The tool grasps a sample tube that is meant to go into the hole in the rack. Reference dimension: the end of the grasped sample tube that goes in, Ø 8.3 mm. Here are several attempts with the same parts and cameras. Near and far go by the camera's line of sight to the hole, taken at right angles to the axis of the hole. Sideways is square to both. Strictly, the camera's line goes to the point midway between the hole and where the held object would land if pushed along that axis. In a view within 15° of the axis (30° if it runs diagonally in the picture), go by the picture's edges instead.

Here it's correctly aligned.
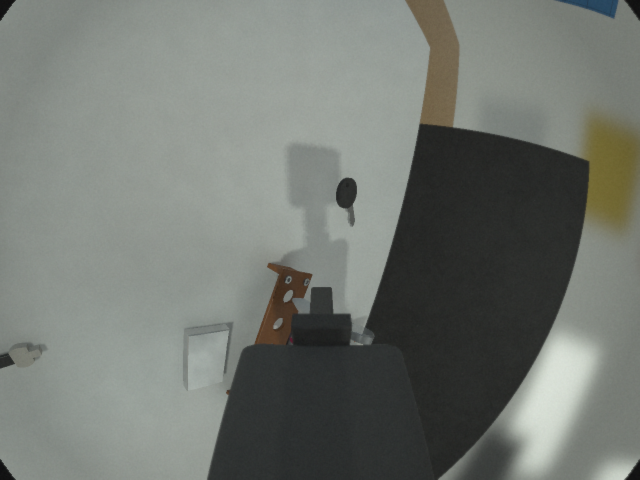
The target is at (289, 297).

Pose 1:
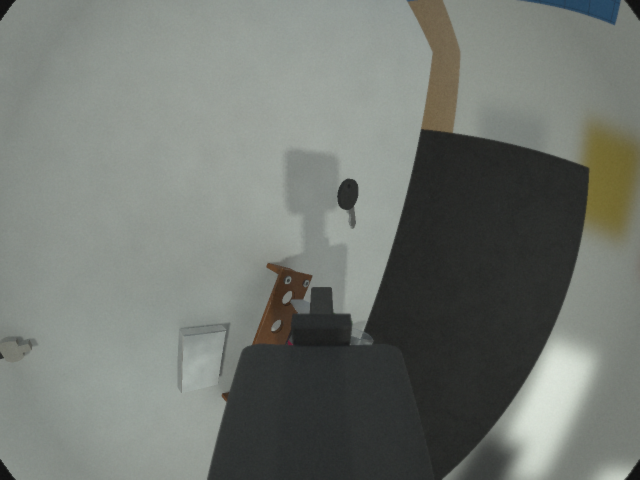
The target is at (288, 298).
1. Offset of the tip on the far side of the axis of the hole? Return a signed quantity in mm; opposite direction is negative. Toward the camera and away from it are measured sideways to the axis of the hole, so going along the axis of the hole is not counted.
2.4
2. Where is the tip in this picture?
(291, 301)
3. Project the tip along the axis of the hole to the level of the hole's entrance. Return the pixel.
(290, 300)

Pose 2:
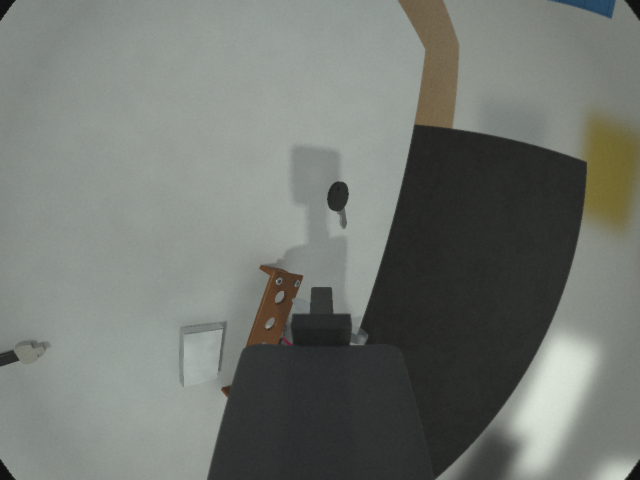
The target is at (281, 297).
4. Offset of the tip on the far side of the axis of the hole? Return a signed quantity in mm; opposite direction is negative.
-2.3
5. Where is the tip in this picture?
(292, 299)
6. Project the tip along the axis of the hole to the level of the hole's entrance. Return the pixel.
(281, 292)

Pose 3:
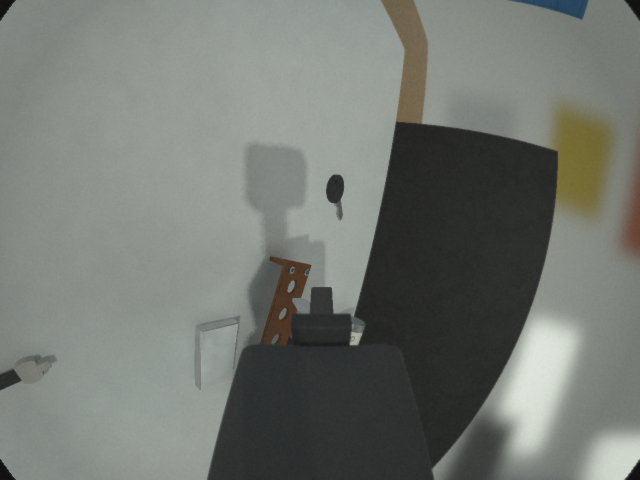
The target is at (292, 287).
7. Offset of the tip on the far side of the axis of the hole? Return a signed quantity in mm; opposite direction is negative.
-6.6
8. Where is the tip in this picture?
(293, 299)
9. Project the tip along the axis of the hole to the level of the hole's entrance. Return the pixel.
(283, 294)
